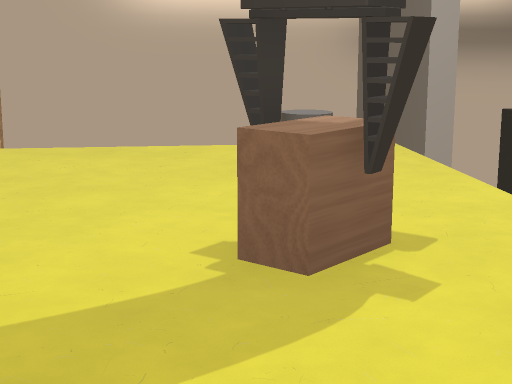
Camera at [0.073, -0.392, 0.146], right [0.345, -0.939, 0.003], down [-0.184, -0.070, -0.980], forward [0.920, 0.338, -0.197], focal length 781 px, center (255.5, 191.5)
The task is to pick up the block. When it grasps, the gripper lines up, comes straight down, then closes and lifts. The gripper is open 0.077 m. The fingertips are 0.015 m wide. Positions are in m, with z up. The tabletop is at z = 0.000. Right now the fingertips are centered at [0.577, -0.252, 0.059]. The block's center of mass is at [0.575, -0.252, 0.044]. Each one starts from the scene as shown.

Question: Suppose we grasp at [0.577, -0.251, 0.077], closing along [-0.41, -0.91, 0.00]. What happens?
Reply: It's held firmly, and lifts cleanly.

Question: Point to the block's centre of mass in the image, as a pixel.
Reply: [318, 188]

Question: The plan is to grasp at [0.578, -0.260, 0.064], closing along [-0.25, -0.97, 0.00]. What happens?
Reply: It's held firmly, and lifts cleanly.

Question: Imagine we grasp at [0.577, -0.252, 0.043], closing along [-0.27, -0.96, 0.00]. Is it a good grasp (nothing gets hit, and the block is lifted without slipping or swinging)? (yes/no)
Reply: yes

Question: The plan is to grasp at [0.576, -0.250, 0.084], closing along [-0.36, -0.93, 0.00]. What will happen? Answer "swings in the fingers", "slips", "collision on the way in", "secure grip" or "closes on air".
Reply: secure grip

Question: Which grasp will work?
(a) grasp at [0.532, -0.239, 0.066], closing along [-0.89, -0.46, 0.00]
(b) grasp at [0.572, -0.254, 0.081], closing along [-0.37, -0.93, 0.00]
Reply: (b)

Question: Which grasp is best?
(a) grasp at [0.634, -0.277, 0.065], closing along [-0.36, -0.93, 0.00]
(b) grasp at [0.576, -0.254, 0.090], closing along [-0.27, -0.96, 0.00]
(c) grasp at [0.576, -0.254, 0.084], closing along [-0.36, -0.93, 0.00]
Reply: (c)
